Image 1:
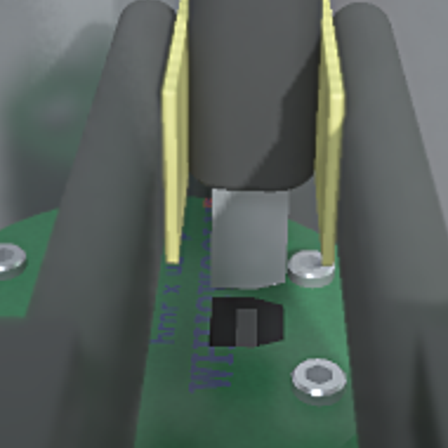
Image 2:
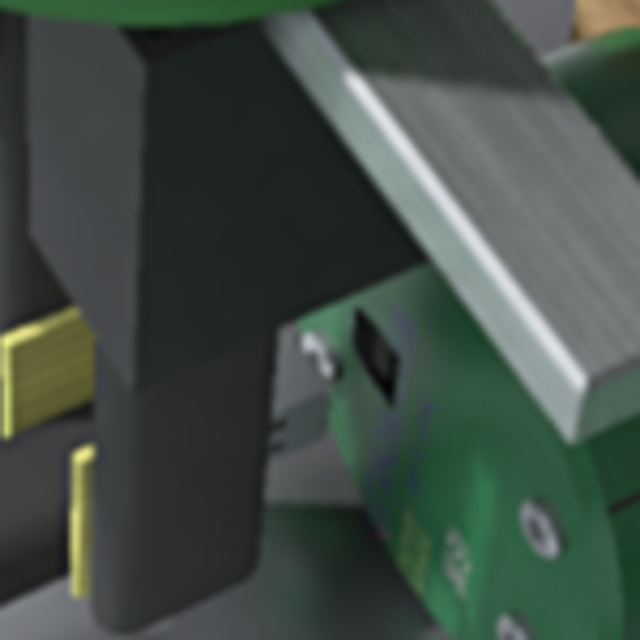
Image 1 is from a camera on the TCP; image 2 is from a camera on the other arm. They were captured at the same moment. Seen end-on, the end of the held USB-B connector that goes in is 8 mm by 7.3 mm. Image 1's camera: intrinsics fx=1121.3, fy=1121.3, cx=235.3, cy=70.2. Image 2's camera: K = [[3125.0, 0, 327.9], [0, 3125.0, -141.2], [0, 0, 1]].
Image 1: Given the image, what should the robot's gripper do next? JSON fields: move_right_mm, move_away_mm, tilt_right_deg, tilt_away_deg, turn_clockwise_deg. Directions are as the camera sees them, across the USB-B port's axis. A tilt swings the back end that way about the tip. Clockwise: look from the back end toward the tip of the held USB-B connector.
{"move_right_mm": -0.1, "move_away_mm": 0.1, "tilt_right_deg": 0, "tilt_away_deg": 0, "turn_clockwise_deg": 0}
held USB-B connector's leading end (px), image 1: (248, 267)
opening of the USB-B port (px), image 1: (247, 321)
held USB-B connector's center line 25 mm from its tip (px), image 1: (254, 39)
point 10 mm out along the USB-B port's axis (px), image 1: (248, 239)
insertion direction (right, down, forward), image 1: [-0.01, 0.91, 0.41]
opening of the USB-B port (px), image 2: (374, 354)
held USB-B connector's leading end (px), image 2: (310, 382)
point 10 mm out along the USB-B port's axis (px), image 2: (280, 397)
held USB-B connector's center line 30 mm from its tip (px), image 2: (12, 517)
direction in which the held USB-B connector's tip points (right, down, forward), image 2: [0.86, -0.33, 0.39]
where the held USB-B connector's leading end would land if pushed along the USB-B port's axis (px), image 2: (374, 352)
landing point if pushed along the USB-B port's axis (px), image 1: (247, 322)
